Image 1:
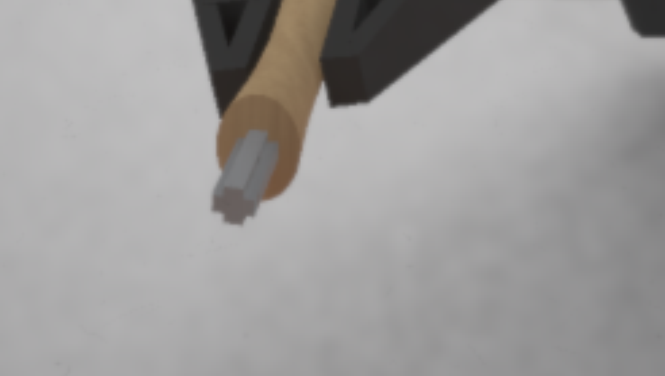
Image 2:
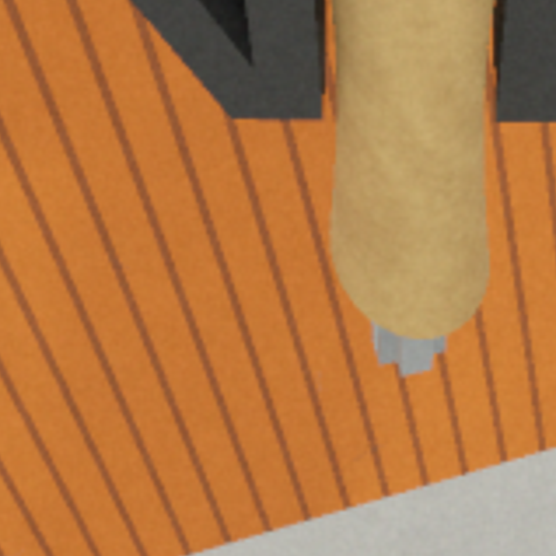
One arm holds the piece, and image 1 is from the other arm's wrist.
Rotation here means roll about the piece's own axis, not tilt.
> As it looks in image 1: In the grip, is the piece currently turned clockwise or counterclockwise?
clockwise
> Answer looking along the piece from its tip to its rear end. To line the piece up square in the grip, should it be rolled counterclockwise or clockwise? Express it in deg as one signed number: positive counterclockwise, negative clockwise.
14
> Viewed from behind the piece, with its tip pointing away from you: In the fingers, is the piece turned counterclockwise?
yes
